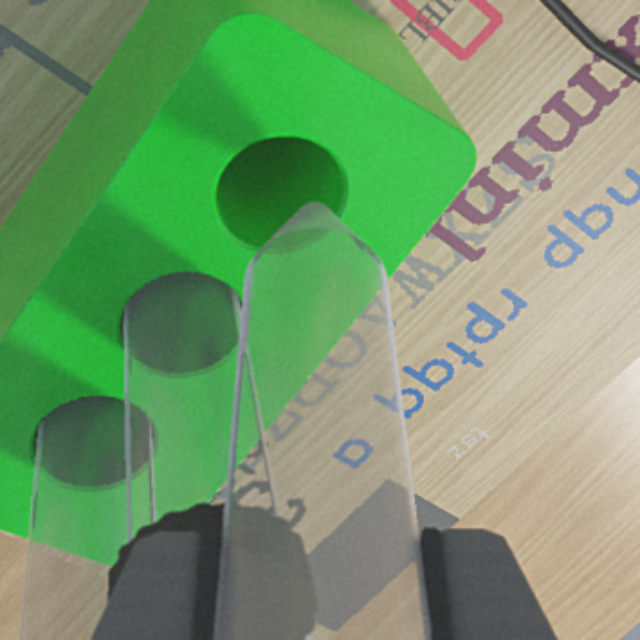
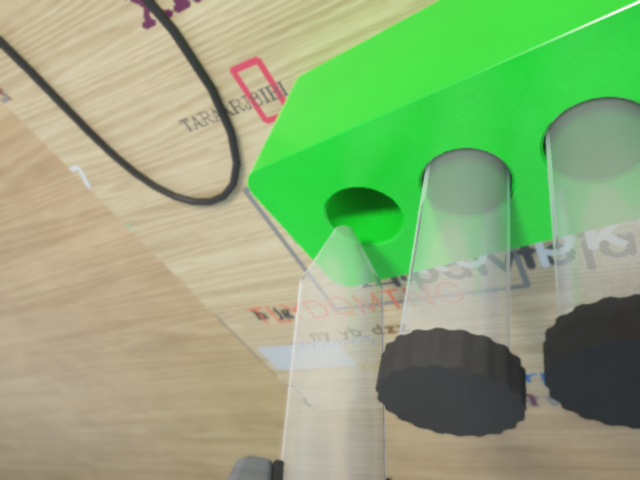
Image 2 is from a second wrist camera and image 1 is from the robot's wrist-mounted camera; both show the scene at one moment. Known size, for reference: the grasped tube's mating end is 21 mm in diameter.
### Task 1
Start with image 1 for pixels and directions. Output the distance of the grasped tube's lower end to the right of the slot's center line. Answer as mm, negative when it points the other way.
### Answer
4.3

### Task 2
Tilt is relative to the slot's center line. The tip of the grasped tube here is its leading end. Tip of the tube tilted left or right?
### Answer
Right
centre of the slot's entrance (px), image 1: (280, 196)
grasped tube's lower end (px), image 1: (314, 215)
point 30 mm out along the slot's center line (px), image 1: (312, 303)
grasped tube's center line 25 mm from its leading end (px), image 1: (316, 314)
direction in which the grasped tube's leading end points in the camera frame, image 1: [0.00, -0.45, 0.89]
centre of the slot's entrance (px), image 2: (363, 218)
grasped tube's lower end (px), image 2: (343, 231)
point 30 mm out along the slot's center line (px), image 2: (342, 302)
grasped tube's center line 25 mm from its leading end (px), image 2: (340, 309)
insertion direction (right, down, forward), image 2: [0.23, -0.72, 0.65]
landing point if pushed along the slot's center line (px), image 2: (349, 212)
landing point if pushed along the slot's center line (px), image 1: (306, 192)

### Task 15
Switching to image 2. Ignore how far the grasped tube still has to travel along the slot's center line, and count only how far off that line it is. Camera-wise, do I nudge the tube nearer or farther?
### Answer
farther
